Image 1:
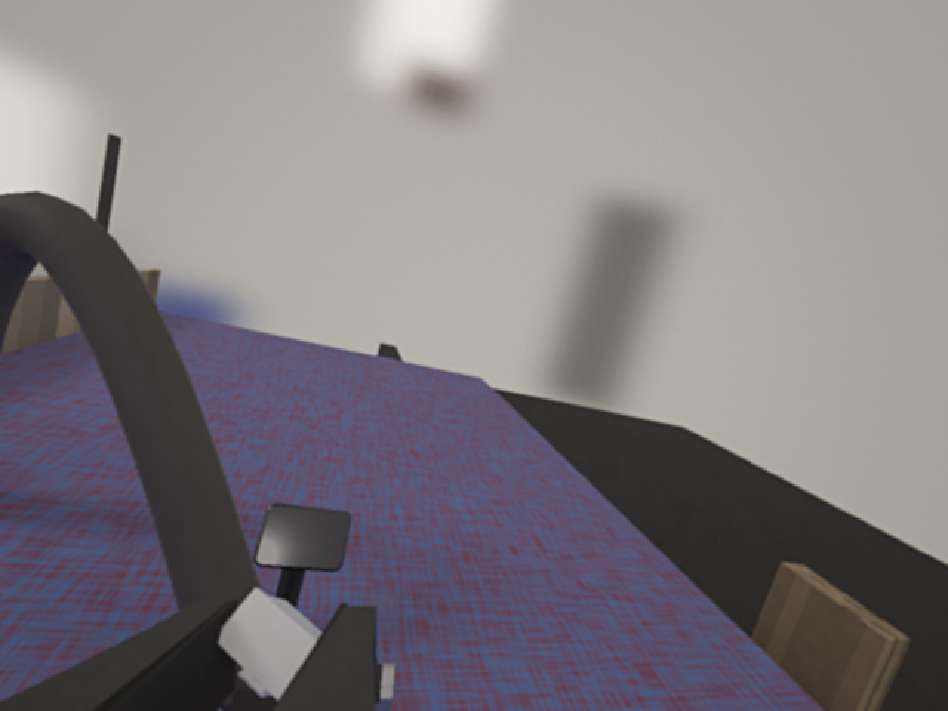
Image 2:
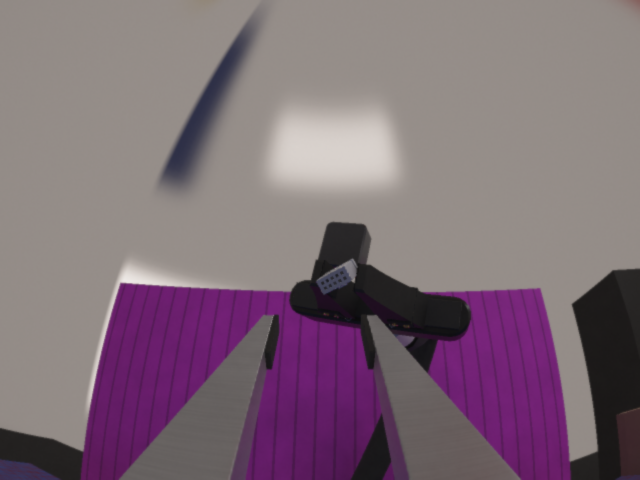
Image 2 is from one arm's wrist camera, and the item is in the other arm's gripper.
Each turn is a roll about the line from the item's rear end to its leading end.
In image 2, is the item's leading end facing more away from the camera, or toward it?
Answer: Toward
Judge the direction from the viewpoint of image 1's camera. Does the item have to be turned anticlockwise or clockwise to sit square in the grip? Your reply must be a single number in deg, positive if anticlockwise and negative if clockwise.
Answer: +32
